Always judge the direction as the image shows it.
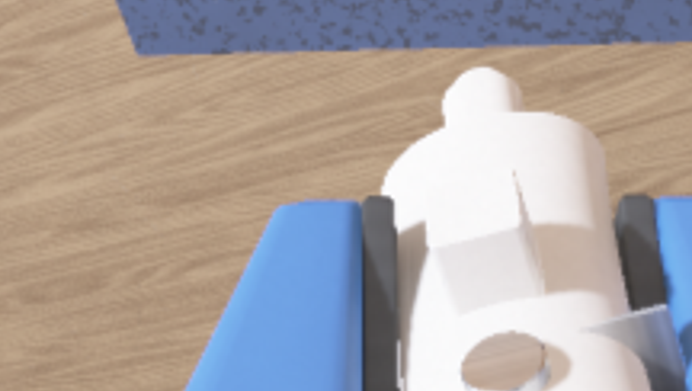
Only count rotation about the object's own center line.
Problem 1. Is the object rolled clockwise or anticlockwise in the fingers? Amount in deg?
Anticlockwise, 17°
